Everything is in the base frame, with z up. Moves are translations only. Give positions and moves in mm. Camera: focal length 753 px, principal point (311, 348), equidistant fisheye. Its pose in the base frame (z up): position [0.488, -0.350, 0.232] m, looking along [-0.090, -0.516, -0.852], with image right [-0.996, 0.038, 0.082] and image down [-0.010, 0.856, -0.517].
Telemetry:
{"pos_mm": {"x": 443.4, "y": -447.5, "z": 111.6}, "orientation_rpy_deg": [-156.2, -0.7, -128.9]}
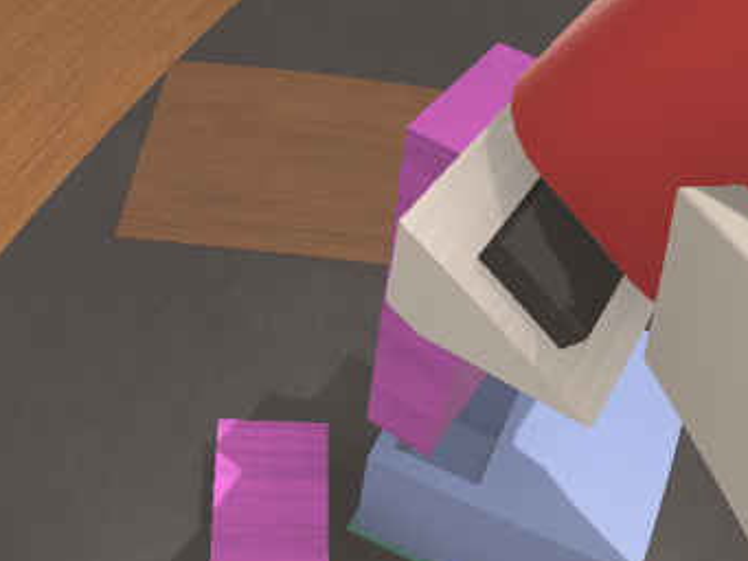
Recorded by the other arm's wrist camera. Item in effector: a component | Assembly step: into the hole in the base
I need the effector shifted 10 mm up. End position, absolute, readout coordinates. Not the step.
{"x": 443.4, "y": -447.5, "z": 121.6}

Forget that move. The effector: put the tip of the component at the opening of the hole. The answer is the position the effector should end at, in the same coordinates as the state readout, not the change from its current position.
{"x": 434.5, "y": -442.8, "z": 111.1}
